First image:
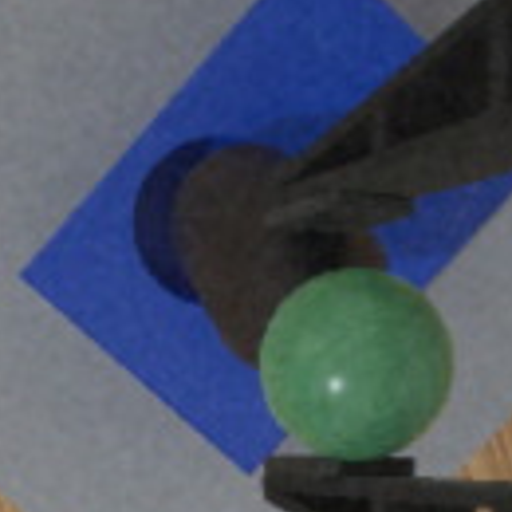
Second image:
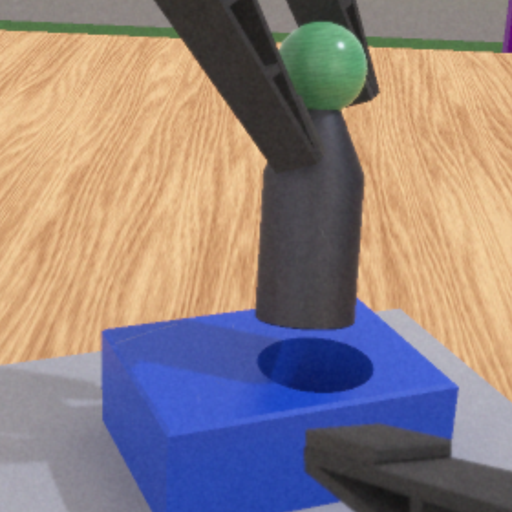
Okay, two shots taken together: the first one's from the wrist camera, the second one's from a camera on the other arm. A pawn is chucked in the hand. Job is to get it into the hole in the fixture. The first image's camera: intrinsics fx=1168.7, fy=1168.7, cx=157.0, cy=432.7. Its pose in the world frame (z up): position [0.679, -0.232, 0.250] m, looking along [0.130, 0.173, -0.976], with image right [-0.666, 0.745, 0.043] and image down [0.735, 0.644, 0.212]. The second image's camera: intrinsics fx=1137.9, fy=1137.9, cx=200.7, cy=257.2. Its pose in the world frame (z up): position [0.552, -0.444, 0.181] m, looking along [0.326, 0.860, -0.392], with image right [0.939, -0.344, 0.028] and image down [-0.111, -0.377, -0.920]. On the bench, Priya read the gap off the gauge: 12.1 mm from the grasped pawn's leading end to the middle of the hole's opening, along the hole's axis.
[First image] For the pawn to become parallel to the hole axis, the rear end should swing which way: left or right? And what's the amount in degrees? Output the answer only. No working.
6° left
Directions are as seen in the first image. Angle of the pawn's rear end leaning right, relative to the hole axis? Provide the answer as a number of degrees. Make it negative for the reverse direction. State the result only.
6
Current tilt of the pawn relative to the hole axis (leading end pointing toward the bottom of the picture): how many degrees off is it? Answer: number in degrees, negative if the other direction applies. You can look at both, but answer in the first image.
-14
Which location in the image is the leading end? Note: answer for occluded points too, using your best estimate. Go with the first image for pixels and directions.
(244, 219)
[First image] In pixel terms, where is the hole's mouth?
(217, 223)
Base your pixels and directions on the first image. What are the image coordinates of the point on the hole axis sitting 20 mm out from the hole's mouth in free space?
(229, 227)
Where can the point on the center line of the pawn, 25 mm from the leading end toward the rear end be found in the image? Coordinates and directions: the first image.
(280, 265)
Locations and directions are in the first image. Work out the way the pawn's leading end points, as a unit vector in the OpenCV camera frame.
[-0.14, -0.43, 0.89]
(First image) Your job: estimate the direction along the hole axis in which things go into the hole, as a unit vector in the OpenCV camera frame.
[-0.04, -0.21, 0.98]
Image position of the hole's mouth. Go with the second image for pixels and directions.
(315, 363)
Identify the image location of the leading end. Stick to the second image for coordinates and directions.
(304, 320)
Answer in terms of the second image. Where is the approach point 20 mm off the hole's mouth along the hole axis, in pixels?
(320, 293)
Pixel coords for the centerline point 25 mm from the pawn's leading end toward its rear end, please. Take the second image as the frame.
(310, 222)
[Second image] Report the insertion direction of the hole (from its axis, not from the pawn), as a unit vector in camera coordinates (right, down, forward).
[-0.03, 0.92, 0.39]
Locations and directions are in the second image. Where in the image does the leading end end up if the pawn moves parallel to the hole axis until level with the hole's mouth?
(301, 362)
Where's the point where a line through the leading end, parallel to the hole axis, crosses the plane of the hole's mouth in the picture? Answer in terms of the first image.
(236, 217)
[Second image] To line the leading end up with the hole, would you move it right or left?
right
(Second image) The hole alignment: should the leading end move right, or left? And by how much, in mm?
3.5 mm right
